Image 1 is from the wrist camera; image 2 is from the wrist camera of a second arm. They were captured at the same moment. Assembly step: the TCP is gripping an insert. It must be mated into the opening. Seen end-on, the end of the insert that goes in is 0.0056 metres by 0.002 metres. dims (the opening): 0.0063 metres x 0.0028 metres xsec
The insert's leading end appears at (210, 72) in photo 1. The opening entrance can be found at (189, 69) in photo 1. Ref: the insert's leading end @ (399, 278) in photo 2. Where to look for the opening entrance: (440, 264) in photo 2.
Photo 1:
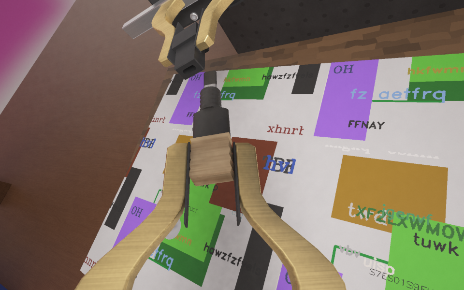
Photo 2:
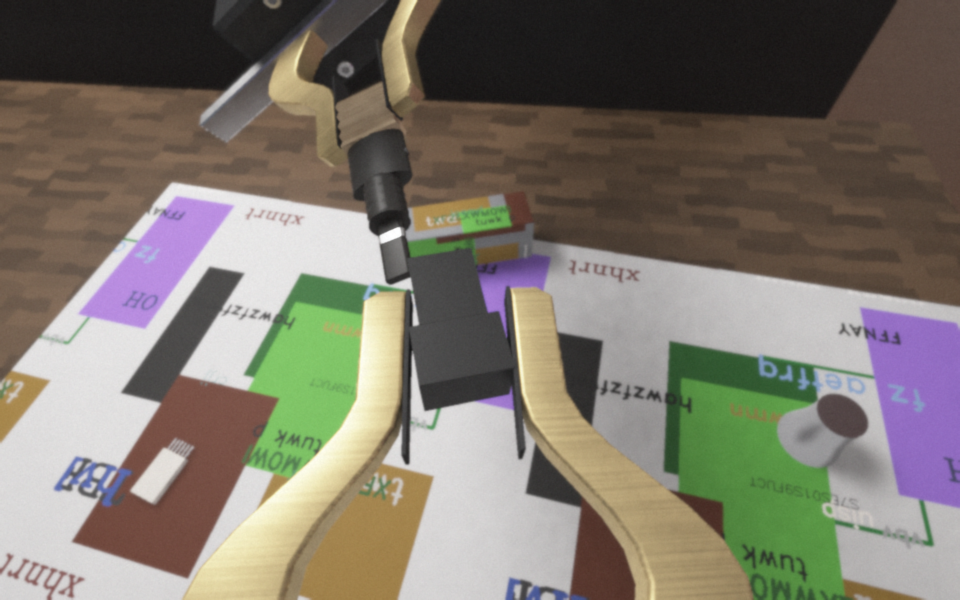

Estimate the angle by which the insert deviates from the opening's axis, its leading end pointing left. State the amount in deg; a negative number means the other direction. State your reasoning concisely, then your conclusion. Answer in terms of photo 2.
Leading end at (399, 278)
50 mm back along its center line: (367, 104)
If it were straight, that would be at (372, 106)
The difference has a component of 3.8 px left
At about 4.31 px/mm, that's 3.8 / 4.31 = 0.9 mm
Its rear end leans asin(0.9 / 50) = 1° that way, so its leading end points right
So: -1
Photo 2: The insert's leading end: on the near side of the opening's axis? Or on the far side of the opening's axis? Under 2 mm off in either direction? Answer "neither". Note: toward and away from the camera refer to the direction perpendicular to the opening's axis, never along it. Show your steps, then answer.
Photo 2: leading end at (399, 278), opening at (440, 264)
Photo 1: leading end at (210, 72), opening at (189, 69)
Let g be the gap along the axis, d the offset away from photo 2's camera, and s the offset to the right in photo 2
s ≈ -7.5 mm
In photo 2 it looks -1.0 mm out along the axis: 0.81 g - 0.59 d - 0.03 s = -1.0
In photo 1 it looks 0.3 mm out along the axis: 0.63 g + 0.59 d + 0.5 s = 0.3
Solving: g = 2.0 mm, d = 4.8 mm
So: far side
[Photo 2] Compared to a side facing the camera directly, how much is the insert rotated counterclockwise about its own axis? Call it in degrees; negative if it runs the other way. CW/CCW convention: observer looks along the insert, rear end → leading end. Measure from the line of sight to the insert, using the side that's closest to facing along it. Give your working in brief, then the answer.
Across its leading end, its midline runs from (386, 283) to (413, 273)
Square to the camera, that would run from (384, 281) to (414, 275)
So it's rolled about 21° clockwise
So: -21
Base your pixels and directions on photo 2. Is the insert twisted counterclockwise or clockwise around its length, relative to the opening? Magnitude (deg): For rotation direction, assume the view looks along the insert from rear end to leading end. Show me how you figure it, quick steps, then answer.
Across its leading end, its midline runs from (386, 283) to (413, 273)
Matched to the opening, that would run from (384, 281) to (414, 275)
So it's rolled about 20° clockwise
So: clockwise, 20°
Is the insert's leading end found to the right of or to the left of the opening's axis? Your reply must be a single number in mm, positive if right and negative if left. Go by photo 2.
-7.5
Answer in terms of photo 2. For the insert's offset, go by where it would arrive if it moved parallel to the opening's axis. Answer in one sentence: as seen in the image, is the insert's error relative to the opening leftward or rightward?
Its error is leftward.
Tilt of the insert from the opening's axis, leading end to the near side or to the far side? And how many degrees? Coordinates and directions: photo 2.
far side, 1°
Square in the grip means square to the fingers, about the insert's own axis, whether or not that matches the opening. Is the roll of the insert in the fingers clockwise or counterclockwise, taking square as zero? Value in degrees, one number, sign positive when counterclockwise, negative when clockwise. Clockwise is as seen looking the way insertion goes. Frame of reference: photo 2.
14
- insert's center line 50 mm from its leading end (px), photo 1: (212, 176)
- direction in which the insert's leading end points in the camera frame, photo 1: [-0.07, -0.82, 0.57]
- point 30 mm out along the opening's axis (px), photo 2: (415, 148)
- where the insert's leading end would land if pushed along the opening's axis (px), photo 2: (401, 287)
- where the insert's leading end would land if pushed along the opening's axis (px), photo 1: (210, 70)
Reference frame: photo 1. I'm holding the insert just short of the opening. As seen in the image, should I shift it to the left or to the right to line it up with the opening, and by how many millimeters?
To the left, 8.9 mm
